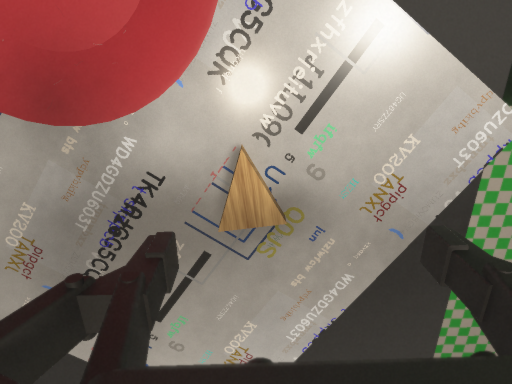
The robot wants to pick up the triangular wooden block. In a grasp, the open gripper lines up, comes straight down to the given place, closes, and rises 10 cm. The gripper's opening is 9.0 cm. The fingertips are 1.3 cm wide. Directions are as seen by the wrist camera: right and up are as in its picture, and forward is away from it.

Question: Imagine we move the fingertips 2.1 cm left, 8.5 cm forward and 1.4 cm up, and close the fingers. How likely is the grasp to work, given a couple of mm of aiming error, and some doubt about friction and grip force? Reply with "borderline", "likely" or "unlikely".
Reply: borderline

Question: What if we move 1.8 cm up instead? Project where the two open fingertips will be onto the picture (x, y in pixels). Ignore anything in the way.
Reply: (177, 200) and (422, 195)

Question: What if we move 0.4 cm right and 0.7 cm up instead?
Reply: (188, 232) and (433, 226)
